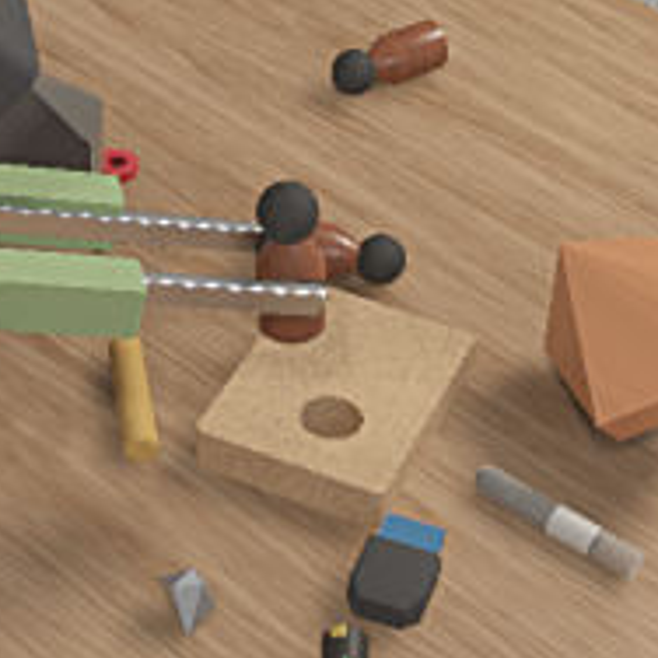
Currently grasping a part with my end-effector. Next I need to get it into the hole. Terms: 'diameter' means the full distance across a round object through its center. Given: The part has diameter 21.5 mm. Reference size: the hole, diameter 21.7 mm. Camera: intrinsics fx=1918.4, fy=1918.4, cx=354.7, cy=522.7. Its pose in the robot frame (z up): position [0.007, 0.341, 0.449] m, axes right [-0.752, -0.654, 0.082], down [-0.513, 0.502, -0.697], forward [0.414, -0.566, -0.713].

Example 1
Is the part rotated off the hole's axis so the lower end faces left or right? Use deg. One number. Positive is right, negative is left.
5

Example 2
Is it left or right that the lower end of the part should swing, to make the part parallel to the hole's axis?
Left

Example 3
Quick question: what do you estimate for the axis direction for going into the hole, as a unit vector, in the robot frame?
[0.00, 0.00, -1.00]

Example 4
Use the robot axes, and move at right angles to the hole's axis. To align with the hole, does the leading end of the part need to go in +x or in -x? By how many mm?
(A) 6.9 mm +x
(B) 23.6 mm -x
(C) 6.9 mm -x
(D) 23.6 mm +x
C

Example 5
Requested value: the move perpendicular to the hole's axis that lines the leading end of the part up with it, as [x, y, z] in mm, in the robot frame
[-6.9, -15.9, 0.0]

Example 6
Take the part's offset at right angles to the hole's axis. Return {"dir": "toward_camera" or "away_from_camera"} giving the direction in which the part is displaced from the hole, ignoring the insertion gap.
{"dir": "toward_camera"}

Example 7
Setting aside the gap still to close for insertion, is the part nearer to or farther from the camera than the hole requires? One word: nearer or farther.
nearer

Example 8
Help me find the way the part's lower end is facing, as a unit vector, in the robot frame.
[-0.07, -0.06, -1.00]

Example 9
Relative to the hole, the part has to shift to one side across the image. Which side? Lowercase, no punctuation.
right
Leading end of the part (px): [291, 323]
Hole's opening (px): [331, 417]
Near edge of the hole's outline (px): [329, 439]
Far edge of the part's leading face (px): [293, 303]
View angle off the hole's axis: 48 degrees
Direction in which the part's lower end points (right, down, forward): [0.00, 0.70, 0.71]
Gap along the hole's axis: 45.6 mm
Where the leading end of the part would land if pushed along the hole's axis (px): [283, 430]
